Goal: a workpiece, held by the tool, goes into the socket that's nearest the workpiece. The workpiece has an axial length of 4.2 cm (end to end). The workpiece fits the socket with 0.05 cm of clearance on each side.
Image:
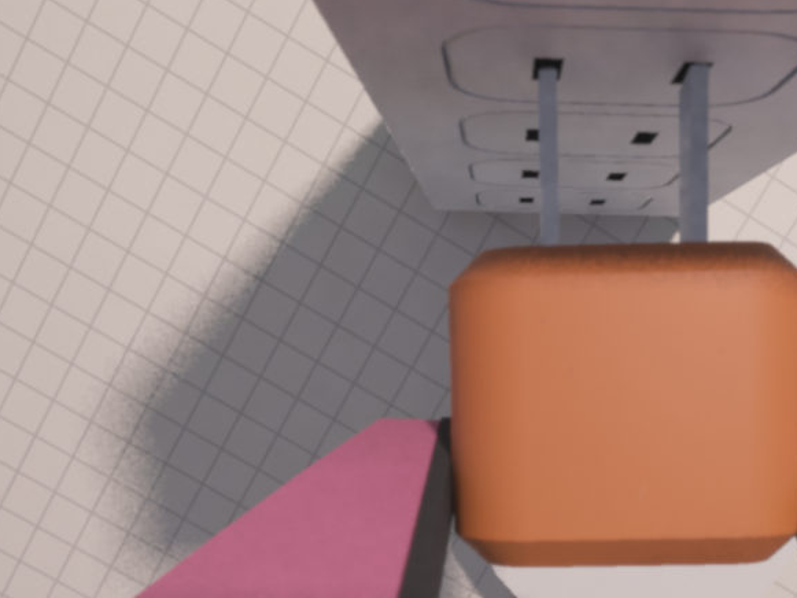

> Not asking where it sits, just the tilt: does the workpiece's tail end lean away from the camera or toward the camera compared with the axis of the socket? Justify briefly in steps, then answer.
If it were straight, the workpiece would be seen about 76° from end-on
It's seen about 72° from end-on
Its tail end leans 76 - 72 = 4° toward the camera, so its tip points away from the camera
So: Toward
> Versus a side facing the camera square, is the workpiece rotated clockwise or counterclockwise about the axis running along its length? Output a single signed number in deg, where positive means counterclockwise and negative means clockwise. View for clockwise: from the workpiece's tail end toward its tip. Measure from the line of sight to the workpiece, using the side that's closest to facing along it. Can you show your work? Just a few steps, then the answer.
Across its tip, its midline runs from (538, 79) to (702, 74)
Square to the camera, that would run from (538, 81) to (703, 71)
So it's rolled about 5° clockwise
So: -5
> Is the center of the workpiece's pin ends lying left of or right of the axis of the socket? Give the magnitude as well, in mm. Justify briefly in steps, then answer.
Tip at (620, 76), socket at (619, 71)
Gap along the axis ≈ 0.7 mm
Pushed straight in, it lands at (620, 68)
Its miss has a component of 1.1 px right
Scale that way ≈ 11.49 px/mm
Offset = 1.1 / 11.49 = 0.1 mm
So: 0.1 mm right
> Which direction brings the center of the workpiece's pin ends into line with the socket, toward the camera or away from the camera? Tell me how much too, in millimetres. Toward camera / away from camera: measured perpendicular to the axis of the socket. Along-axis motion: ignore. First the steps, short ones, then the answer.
Tip at (620, 76), socket at (619, 71)
Gap along the axis ≈ 0.7 mm
Pushed straight in, it lands at (620, 68)
Its miss has a component of 3.6 px toward the camera
Scale that way ≈ 3.13 px/mm
Offset = 3.6 / 3.13 = 1.2 mm
So: 1.2 mm away
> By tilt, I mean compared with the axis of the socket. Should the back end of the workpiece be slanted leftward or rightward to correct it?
It should be slanted leftward.
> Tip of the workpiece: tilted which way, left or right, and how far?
3° to the left
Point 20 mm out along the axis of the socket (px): (608, 303)
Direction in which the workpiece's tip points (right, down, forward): [-0.02, -0.99, -0.11]
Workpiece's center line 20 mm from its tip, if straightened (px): (609, 310)
